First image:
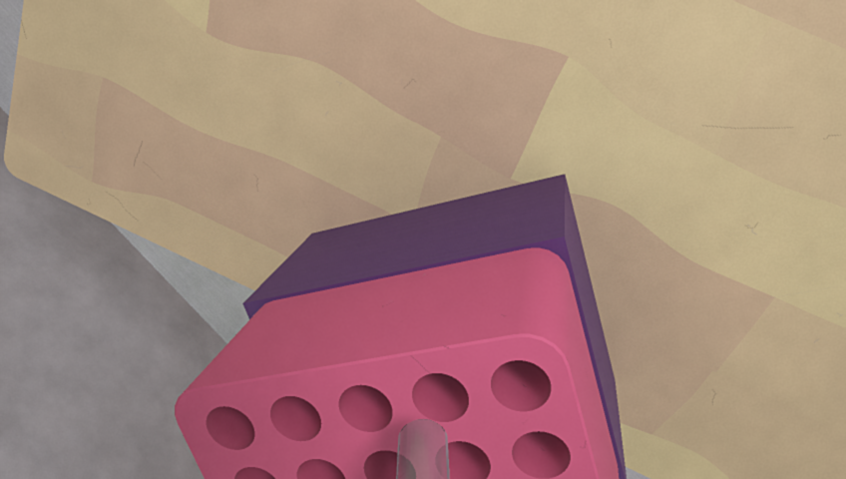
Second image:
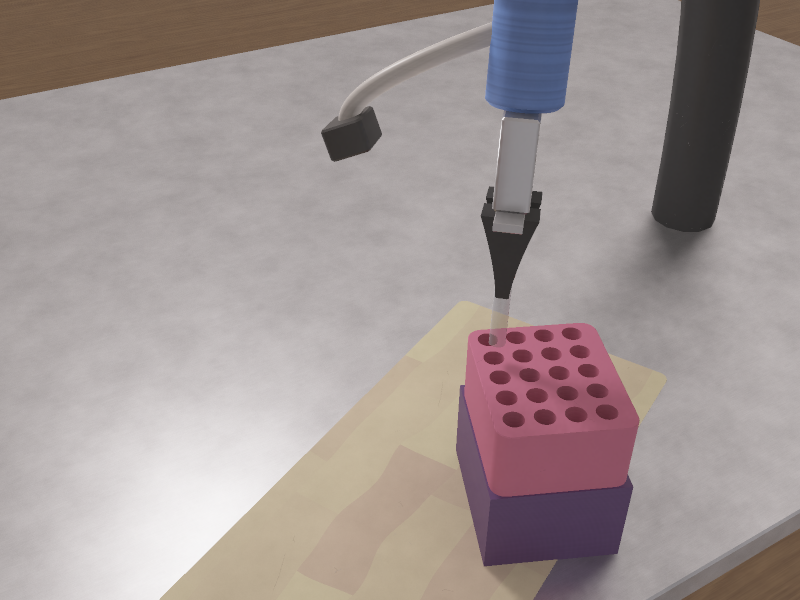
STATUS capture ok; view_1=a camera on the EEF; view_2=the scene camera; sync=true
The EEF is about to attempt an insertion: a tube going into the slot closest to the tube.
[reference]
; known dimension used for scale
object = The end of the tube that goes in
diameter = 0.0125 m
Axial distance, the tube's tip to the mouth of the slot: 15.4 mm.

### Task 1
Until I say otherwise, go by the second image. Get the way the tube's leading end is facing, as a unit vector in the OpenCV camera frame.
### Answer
[-0.05, 0.91, 0.42]
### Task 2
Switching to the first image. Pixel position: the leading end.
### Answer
(422, 437)
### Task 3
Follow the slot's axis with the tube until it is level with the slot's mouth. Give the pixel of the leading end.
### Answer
(434, 401)
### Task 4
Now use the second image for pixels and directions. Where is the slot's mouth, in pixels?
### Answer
(493, 358)
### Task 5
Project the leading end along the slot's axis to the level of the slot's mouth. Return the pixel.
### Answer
(495, 359)
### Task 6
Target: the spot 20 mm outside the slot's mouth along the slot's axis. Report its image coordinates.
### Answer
(495, 337)
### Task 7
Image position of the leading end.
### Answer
(496, 343)
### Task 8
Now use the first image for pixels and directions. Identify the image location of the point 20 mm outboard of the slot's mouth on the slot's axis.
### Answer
(426, 445)
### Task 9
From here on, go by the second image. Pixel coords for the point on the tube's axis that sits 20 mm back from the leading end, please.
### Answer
(499, 320)
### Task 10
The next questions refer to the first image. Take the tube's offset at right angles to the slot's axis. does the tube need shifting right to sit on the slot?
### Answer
yes
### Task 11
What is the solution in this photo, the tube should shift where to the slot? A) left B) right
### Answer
B
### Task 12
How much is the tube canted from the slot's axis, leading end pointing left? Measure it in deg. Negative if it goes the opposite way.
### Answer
11
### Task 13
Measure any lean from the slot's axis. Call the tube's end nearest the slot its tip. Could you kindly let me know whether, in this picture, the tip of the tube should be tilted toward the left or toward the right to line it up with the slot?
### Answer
The tip should be tilted toward the right.
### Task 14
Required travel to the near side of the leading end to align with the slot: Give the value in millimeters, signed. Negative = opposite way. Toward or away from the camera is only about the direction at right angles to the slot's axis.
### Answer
1.8
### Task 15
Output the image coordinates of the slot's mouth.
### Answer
(440, 397)
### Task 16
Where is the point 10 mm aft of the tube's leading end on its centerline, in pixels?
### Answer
(422, 464)
